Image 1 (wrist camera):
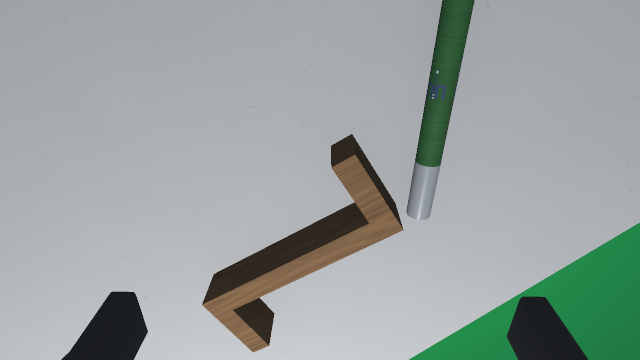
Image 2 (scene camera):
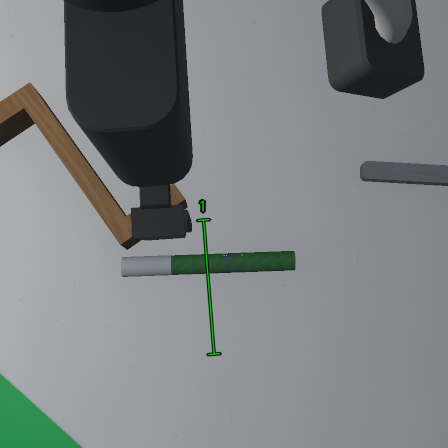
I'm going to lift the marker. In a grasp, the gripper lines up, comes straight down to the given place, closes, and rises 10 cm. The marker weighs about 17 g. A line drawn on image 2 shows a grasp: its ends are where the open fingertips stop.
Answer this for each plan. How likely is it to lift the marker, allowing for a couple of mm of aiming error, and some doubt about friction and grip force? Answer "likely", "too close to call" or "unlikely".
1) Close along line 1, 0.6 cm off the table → likely
